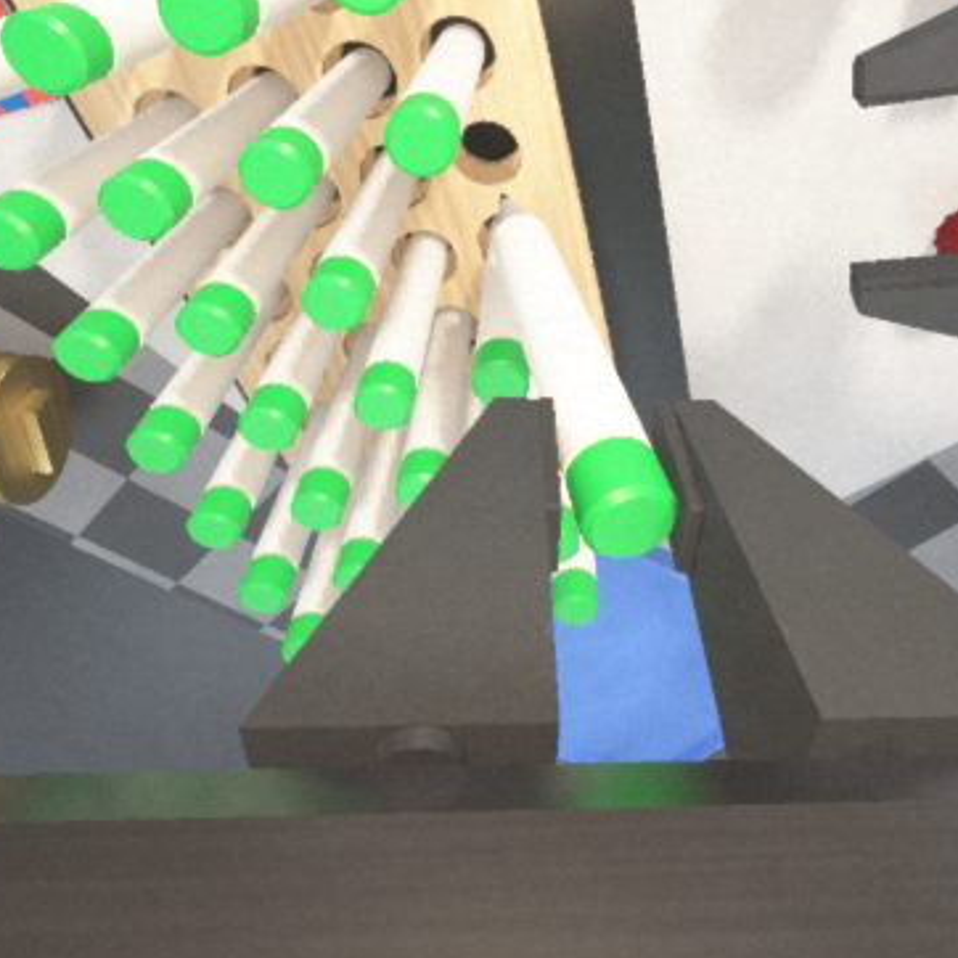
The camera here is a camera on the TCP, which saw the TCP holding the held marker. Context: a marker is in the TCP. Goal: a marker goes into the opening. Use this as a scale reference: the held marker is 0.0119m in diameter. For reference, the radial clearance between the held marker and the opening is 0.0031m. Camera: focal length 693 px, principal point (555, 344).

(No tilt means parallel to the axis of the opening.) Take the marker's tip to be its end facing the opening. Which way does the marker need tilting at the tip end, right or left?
Right
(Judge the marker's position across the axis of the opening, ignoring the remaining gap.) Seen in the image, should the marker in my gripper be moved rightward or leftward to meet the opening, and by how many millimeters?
Leftward, 5 mm
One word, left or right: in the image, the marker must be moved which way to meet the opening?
left
